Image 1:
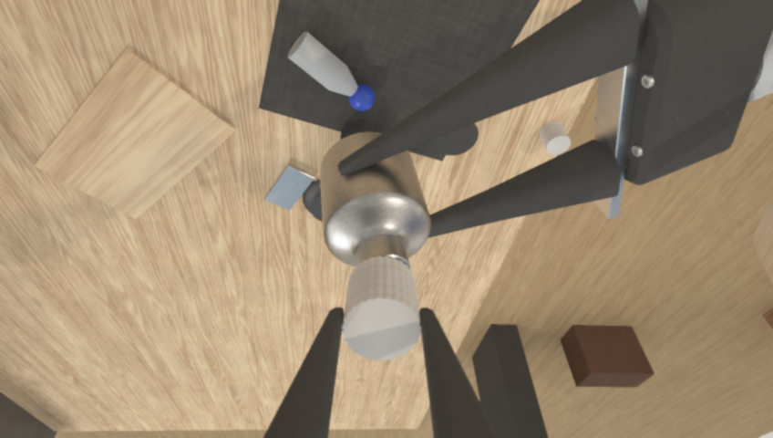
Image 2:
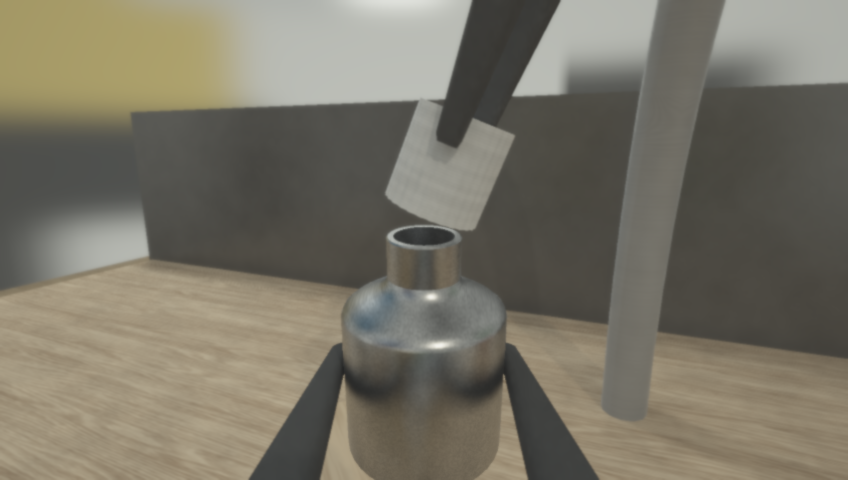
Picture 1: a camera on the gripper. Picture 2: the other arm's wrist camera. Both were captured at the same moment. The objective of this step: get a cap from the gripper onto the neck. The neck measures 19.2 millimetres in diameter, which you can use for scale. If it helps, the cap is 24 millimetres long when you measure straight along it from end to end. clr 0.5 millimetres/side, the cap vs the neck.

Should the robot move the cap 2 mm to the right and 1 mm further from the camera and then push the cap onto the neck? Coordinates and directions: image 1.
Not yet. Swing the cap's back end 5.5° to the right and 20.4° further from the camera, pivoting on its leading end. Then make that move, and guide it straight on.
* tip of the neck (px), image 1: (385, 272)
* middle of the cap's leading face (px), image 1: (381, 285)
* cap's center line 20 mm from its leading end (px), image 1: (381, 321)
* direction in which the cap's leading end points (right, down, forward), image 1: [-0.01, -0.42, 0.91]
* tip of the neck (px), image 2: (424, 235)
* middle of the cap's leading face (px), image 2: (430, 209)
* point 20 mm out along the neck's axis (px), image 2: (424, 156)
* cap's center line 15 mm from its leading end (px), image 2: (452, 153)
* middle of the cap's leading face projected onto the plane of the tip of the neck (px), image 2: (430, 233)
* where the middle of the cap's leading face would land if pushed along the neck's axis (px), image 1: (379, 271)
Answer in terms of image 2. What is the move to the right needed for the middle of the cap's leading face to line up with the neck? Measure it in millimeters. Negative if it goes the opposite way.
-2
